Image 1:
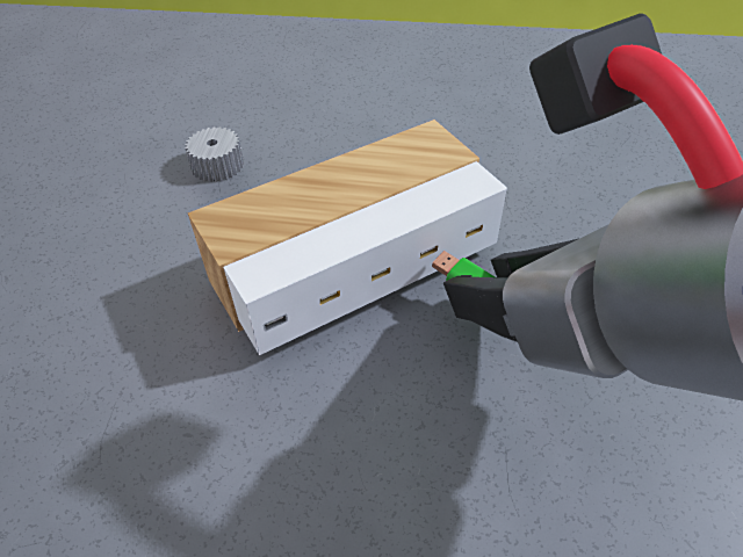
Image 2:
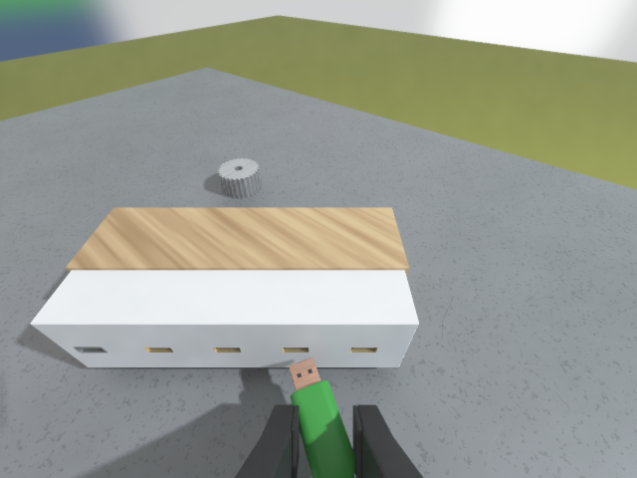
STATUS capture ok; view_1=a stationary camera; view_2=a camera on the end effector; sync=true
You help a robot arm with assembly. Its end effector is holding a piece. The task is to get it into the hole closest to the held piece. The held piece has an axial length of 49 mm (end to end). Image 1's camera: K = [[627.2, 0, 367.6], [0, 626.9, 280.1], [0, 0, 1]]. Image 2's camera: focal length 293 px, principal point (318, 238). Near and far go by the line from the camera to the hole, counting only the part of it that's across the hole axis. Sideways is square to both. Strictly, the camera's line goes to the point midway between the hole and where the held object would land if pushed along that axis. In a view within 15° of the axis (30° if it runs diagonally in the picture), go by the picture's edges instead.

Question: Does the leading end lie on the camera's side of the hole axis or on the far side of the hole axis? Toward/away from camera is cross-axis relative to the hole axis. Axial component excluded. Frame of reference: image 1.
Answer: Far side
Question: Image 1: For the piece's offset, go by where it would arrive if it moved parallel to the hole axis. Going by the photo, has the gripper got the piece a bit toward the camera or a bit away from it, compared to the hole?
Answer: A bit away from the camera, 3.4 mm.
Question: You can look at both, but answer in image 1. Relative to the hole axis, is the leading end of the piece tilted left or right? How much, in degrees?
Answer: 14.1° left
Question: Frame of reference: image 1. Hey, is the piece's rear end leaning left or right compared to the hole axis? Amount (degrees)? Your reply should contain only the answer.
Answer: 14.1° right
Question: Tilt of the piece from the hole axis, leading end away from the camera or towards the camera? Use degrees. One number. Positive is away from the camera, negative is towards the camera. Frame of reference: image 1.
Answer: -16.1
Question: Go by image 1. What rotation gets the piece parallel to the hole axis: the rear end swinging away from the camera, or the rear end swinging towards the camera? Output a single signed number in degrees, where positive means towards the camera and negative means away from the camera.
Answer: 16.1
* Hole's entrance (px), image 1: (429, 252)
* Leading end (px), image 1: (437, 258)
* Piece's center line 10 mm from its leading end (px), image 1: (451, 267)
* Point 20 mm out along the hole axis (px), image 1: (448, 273)
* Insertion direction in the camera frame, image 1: [-0.51, -0.64, 0.58]
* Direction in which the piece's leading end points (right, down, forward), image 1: [-0.78, -0.53, 0.35]
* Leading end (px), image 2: (300, 362)
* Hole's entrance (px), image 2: (295, 349)
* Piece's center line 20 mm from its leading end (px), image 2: (315, 407)
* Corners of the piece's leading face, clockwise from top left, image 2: (288, 365), (312, 356), (312, 359), (289, 368)
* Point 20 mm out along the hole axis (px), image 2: (293, 394)
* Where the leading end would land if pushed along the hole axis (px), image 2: (301, 352)
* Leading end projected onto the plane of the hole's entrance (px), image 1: (432, 253)
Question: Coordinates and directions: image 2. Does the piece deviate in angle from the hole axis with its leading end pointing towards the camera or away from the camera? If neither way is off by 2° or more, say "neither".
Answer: Towards
